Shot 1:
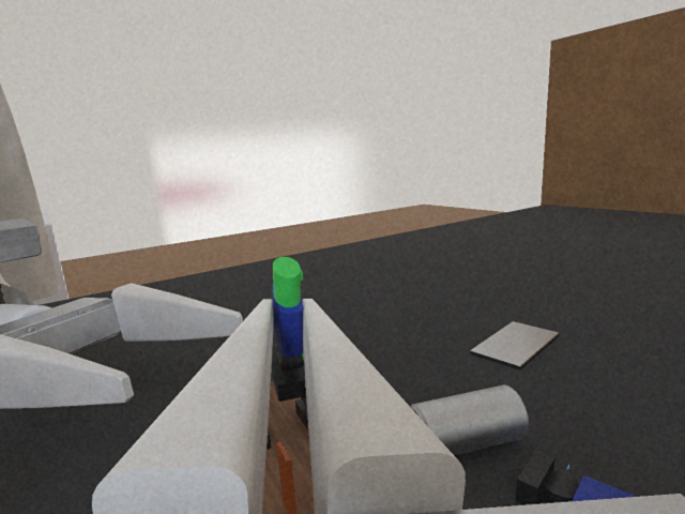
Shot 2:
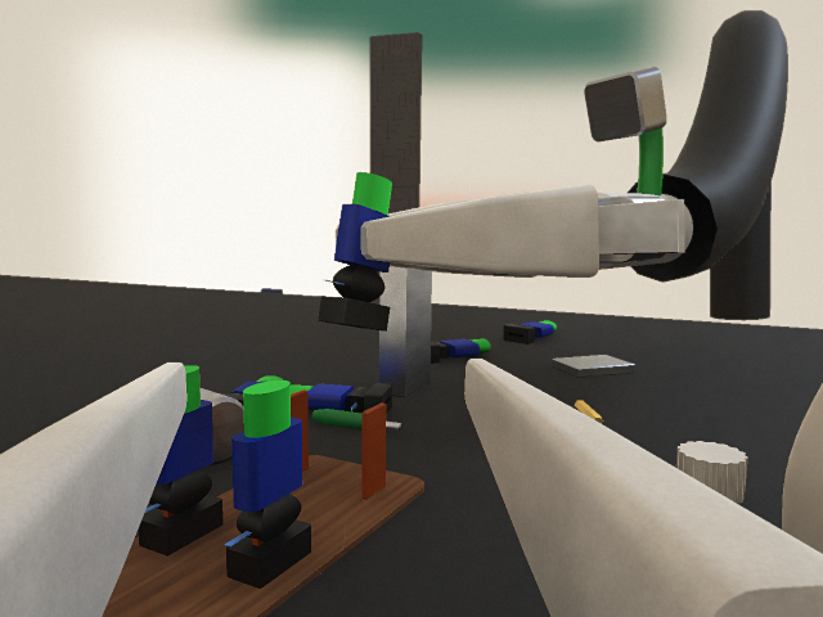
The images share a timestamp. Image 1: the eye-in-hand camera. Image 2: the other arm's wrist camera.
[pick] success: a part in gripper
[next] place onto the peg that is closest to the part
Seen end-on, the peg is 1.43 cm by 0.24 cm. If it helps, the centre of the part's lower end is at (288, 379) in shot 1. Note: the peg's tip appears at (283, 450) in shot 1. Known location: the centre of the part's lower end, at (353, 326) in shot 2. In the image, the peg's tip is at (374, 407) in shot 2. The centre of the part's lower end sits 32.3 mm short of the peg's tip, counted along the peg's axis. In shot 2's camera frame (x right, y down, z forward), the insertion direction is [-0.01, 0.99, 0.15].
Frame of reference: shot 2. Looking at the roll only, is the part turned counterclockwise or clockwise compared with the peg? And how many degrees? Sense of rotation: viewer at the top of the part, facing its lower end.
Clockwise, 10°
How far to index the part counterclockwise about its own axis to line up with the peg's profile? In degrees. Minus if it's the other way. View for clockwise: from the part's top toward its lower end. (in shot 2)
10
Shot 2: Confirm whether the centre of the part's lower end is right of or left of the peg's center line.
Left
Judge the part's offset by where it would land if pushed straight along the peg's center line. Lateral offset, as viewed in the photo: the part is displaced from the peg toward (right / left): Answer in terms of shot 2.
Left
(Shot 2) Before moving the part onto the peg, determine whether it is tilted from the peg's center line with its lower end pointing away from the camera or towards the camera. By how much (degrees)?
Towards, 11°
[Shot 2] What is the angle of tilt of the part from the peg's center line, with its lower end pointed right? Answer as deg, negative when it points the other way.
-8
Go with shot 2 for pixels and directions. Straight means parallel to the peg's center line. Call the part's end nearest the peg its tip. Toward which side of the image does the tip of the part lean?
Left
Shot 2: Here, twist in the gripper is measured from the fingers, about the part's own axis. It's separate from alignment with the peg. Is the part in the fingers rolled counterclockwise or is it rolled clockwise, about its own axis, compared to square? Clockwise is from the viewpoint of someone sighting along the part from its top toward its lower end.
Counterclockwise
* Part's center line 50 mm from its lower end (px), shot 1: (286, 285)
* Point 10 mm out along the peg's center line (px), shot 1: (281, 431)
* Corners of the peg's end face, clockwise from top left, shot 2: (364, 411), (381, 402), (384, 403), (366, 411)
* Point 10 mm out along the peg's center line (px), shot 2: (374, 382)
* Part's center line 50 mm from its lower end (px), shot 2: (371, 199)
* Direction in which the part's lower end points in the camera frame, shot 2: [-0.14, 0.99, -0.06]
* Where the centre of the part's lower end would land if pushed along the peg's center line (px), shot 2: (353, 407)
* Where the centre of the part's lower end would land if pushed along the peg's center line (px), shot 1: (294, 439)
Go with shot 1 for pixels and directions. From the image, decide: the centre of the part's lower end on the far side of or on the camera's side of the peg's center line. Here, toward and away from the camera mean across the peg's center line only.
Far side
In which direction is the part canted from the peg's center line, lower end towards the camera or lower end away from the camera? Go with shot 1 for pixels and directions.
Away
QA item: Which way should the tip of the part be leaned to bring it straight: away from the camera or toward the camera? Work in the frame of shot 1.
The tip should be leaned 13° toward the camera.
